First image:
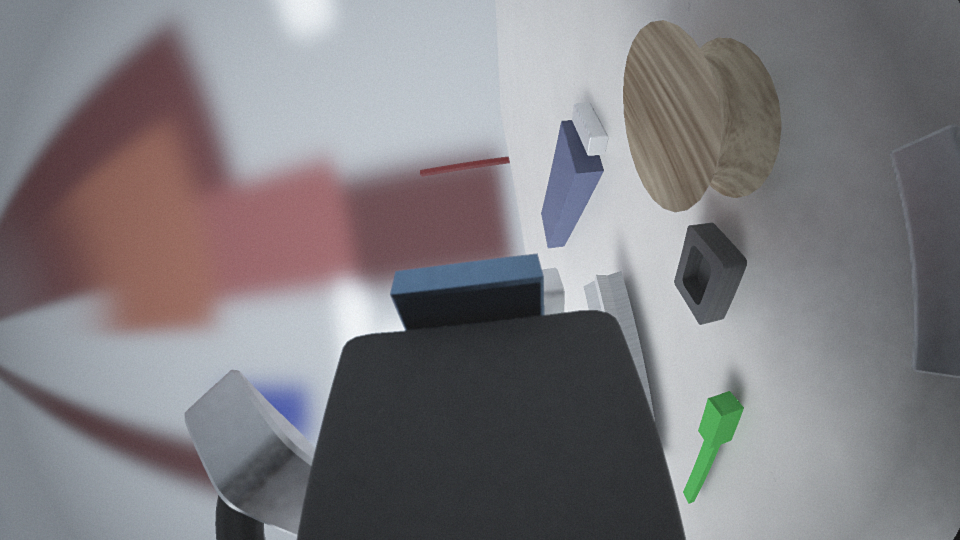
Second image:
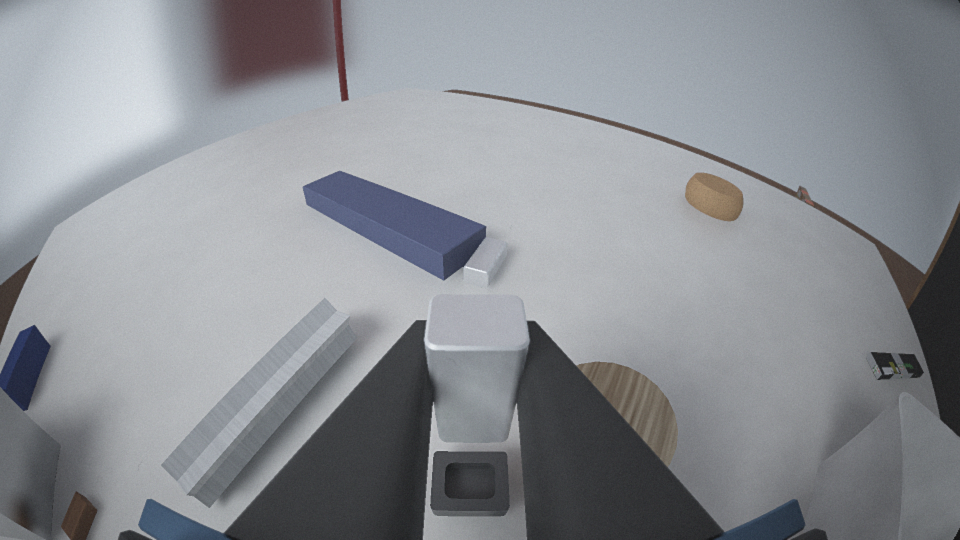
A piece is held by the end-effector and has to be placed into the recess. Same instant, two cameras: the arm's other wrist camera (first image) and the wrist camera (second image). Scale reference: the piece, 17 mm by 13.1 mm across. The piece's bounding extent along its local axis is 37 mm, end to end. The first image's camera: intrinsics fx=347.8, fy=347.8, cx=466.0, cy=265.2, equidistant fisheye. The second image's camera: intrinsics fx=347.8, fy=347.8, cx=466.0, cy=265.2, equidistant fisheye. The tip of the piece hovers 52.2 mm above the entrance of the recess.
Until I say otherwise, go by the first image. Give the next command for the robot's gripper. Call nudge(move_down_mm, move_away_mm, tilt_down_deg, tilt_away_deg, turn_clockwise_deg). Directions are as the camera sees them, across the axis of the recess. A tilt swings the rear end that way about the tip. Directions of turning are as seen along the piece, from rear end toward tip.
nudge(0.3, 0.2, 0, 0, 0)
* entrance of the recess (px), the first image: [695, 275]
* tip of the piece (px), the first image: [560, 297]
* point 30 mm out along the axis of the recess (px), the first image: [623, 288]
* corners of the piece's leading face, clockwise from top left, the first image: [556, 266], [565, 291], [563, 326], [556, 301]
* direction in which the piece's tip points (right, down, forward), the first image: [0.99, -0.14, -0.08]
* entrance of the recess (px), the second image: [470, 480]
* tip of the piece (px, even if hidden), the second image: [473, 420]
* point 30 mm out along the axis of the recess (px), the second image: [471, 452]
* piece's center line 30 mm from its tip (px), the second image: [476, 345]
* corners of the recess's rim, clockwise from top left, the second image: [445, 462], [494, 462], [496, 498], [444, 498]
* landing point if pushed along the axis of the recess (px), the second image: [471, 480]
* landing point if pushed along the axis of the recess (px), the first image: [696, 274]
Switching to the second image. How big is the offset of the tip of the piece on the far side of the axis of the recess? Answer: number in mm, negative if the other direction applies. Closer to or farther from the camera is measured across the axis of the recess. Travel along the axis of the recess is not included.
+0.1
